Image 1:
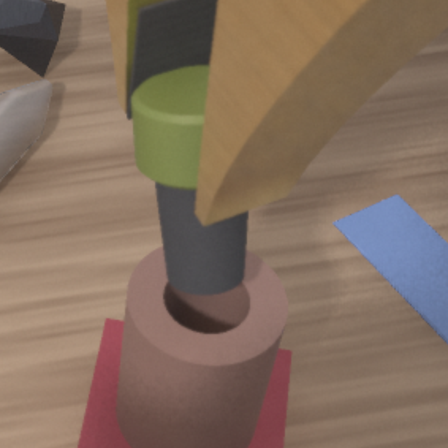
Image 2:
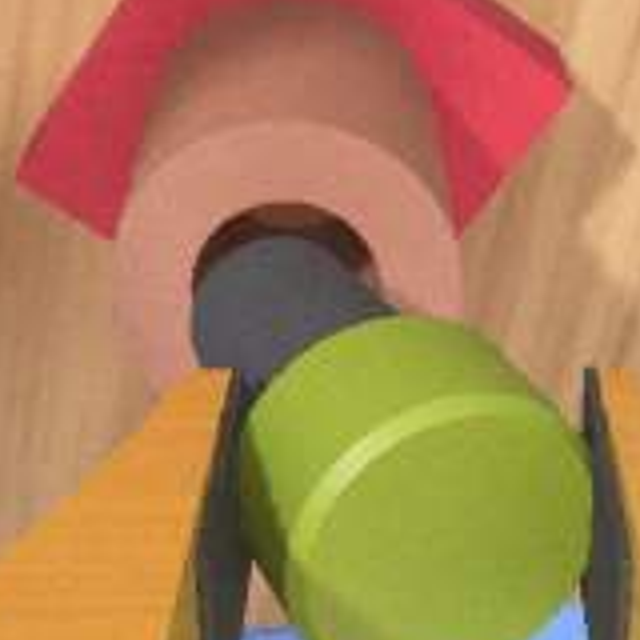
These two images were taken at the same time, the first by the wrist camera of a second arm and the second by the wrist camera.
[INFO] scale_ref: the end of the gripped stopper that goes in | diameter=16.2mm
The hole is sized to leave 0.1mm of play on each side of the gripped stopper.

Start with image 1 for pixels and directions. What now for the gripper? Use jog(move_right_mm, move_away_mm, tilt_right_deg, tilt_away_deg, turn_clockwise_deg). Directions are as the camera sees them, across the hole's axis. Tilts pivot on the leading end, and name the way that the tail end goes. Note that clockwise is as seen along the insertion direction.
jog(1.0, 2.0, 10, -18, 0)
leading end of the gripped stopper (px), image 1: (205, 274)
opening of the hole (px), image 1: (206, 298)
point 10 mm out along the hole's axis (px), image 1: (212, 266)
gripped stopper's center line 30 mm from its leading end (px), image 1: (200, 125)
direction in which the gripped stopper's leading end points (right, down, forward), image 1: [0.13, 0.86, 0.50]
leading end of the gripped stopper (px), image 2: (272, 316)
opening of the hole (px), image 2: (286, 291)
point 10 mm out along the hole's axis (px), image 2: (284, 341)
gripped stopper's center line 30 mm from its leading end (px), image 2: (416, 504)
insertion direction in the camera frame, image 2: [-0.05, -0.49, 0.87]
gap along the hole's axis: 9.7 mm
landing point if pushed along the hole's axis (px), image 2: (275, 269)
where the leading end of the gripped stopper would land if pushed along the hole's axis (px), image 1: (199, 305)

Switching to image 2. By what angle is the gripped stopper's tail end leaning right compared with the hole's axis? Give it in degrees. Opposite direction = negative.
20

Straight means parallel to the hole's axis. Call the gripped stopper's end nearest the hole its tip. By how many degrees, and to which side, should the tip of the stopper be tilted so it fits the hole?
20° to the right

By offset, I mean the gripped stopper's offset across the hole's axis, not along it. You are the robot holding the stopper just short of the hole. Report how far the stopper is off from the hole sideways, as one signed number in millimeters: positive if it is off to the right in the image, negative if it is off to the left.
-1.1 mm

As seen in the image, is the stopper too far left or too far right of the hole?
Too far left

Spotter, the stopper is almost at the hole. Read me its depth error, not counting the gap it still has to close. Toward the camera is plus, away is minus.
+1.9 mm

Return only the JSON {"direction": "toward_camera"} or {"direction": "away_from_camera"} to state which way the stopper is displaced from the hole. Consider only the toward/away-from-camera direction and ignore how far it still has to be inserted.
{"direction": "toward_camera"}
